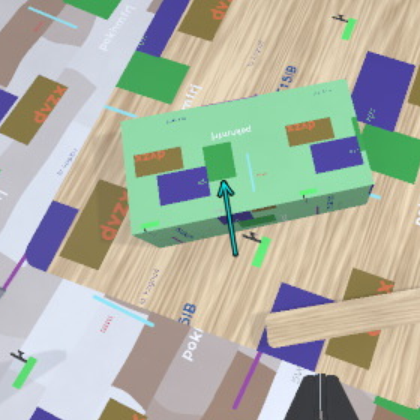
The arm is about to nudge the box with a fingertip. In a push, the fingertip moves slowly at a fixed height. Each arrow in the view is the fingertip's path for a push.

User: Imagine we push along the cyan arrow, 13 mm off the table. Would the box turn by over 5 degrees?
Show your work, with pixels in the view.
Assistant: The push goes from (235, 254) to (223, 182).
In the view, it goes mostly up.
The center of mass is at (250, 165). Projected to the push's height, it's at (253, 170).
The push's line passes left of the center of mass.
Pushing up, left of the center of mass, turns it clockwise.
Answer: Yes.
